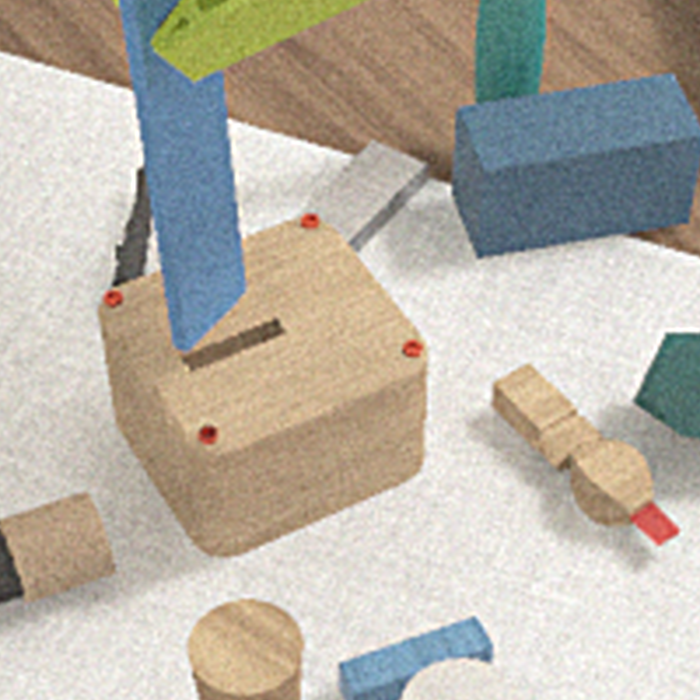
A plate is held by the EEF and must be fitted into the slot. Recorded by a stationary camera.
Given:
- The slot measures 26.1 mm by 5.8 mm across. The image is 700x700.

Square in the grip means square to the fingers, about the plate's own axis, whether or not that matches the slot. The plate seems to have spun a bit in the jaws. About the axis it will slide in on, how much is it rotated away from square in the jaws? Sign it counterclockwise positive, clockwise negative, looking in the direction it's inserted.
27.5°

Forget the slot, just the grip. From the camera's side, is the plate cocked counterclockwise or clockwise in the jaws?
counterclockwise

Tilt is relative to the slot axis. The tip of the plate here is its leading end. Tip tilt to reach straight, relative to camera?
2.5° away from the camera.

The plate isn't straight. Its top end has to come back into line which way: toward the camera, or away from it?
toward

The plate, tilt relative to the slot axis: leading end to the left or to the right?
right

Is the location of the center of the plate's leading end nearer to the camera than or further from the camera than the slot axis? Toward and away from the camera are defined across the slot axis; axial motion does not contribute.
nearer

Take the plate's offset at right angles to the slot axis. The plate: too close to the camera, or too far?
Too close

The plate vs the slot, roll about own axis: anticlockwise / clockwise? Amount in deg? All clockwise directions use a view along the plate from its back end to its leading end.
27.5° anticlockwise

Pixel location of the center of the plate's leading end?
(210, 319)

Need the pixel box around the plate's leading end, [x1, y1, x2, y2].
[173, 286, 247, 353]

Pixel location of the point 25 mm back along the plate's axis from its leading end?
(199, 237)

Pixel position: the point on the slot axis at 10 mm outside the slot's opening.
(231, 314)

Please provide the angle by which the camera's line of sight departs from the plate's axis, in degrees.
47.4

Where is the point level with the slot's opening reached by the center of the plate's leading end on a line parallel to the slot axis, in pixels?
(213, 353)
